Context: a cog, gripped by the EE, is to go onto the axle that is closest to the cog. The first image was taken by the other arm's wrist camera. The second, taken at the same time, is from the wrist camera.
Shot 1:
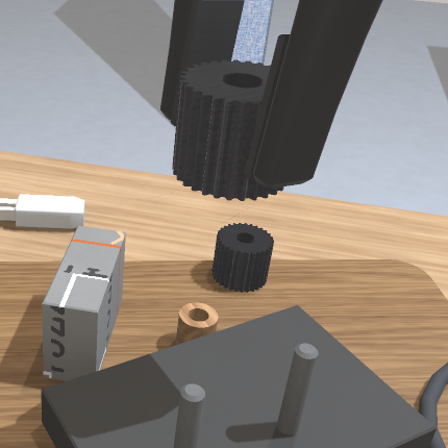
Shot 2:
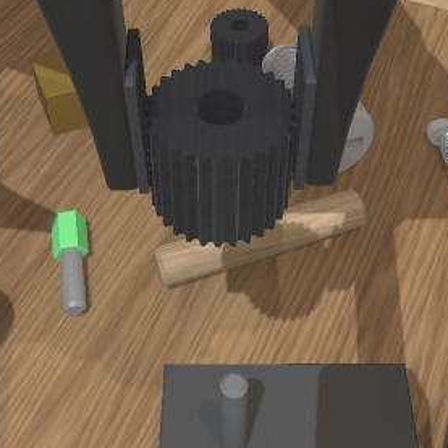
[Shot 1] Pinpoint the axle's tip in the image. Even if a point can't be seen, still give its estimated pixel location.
(193, 389)
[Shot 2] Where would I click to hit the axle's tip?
(234, 382)
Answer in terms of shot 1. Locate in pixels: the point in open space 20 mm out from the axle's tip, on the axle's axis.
(200, 339)
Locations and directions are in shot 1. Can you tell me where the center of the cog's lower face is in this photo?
(229, 172)
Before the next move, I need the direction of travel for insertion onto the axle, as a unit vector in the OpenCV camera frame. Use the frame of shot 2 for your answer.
[-0.01, 0.72, 0.69]
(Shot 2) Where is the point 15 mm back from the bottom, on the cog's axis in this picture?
(220, 138)
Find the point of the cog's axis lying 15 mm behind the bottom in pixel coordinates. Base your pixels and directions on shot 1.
(237, 113)
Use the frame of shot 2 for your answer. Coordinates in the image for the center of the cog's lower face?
(220, 191)
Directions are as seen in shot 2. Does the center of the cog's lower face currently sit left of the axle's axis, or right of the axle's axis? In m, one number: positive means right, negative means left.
-0.0027
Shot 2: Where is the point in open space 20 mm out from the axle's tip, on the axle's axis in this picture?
(234, 341)
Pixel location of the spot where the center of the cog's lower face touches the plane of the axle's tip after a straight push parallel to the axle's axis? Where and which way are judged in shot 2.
(223, 381)
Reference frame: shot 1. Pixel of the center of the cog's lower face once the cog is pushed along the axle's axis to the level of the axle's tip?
(197, 396)
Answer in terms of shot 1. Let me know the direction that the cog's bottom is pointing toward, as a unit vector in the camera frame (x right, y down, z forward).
[-0.03, 0.84, 0.54]
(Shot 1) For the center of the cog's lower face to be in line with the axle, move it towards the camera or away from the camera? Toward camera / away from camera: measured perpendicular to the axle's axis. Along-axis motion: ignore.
away
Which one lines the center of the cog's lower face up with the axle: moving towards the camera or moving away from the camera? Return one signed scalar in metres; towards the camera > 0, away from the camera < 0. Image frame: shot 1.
-0.0023
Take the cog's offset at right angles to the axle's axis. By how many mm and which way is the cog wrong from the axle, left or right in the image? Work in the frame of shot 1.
1.4 mm right
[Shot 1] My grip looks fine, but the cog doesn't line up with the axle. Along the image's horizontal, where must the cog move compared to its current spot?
To the left of it.
